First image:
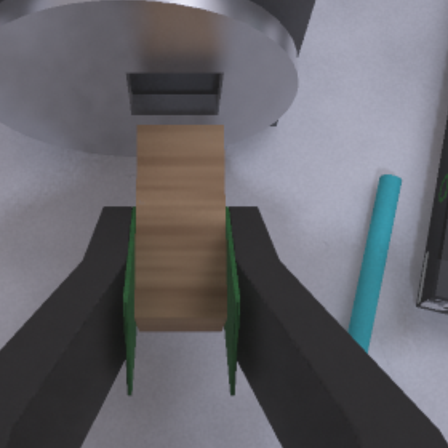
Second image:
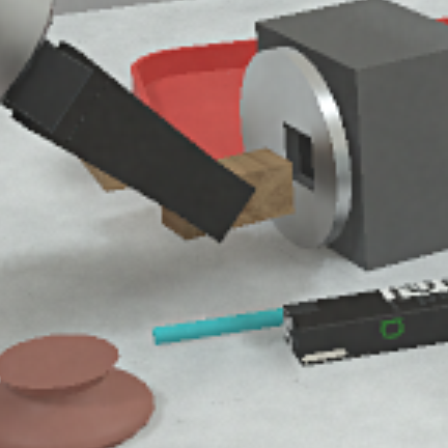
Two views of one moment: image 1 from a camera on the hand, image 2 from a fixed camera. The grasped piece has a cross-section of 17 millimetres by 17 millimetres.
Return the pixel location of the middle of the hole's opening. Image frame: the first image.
(174, 95)
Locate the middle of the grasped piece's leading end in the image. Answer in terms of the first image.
(180, 141)
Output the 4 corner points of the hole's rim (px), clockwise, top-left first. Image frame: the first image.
(125, 72), (223, 72), (218, 115), (131, 115)
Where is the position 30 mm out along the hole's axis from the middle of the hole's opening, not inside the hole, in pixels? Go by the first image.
(174, 237)
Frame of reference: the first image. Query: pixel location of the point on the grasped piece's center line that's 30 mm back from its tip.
(180, 283)
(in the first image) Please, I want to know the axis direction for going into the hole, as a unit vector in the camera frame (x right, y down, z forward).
[0.00, -0.97, 0.25]
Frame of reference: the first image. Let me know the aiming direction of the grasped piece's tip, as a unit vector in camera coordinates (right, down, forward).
[0.00, -0.97, 0.25]
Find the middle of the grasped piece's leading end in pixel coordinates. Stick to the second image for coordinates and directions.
(280, 180)
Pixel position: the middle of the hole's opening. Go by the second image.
(299, 157)
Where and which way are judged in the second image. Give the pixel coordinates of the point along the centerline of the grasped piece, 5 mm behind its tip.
(266, 183)
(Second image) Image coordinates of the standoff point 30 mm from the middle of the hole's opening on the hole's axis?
(215, 177)
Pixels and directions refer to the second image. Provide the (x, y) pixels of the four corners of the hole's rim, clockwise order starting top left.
(283, 121), (311, 137), (314, 192), (287, 176)
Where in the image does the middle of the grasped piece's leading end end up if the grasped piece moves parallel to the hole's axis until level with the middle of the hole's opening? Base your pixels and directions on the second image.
(301, 174)
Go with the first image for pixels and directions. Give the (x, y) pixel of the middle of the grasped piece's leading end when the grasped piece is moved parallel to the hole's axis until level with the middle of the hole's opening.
(180, 107)
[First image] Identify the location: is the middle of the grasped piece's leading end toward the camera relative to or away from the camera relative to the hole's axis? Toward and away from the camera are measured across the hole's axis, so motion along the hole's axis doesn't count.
away
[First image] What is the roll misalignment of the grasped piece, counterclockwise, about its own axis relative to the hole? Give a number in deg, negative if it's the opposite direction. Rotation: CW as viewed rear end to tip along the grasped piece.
0.0
